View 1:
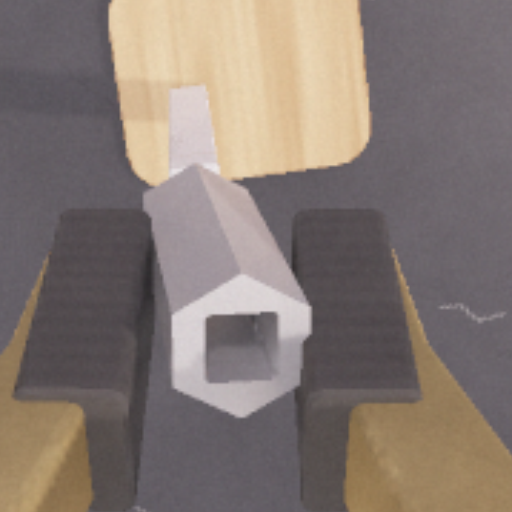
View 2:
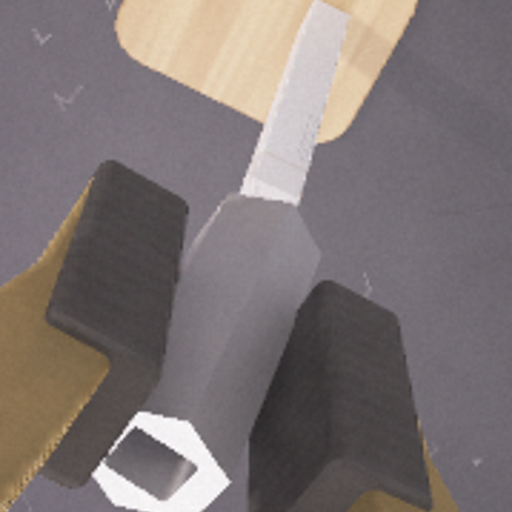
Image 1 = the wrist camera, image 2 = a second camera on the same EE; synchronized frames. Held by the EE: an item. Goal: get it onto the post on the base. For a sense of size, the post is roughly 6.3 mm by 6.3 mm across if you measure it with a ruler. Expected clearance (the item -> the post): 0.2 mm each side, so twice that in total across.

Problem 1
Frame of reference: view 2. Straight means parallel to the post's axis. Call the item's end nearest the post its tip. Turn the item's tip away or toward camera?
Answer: toward
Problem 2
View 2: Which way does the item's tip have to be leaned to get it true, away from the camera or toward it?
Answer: Toward
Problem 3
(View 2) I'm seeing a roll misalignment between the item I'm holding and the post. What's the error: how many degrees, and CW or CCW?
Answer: 7° CW
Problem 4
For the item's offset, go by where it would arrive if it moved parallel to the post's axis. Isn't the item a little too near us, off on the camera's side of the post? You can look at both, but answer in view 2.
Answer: Yes
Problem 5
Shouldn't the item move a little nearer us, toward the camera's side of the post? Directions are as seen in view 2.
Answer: No
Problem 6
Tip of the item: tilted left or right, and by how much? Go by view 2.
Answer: Right by 5°
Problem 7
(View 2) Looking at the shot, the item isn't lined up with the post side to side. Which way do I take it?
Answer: Left
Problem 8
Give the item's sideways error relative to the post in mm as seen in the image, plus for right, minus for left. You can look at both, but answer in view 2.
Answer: +0.7 mm
